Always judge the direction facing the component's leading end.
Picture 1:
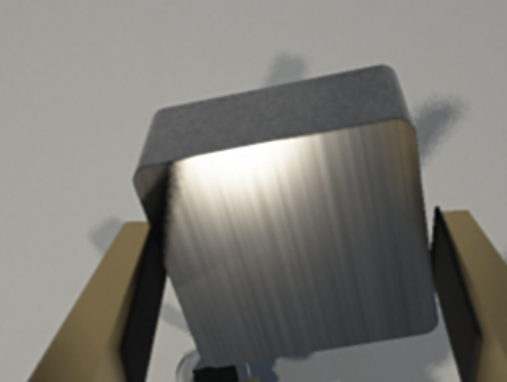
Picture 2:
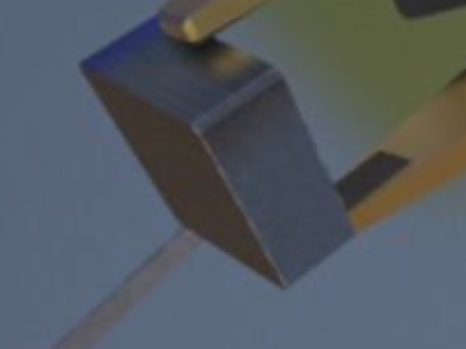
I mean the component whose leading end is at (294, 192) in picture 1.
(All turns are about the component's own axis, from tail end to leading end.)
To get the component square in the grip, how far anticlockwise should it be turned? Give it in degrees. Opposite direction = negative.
10
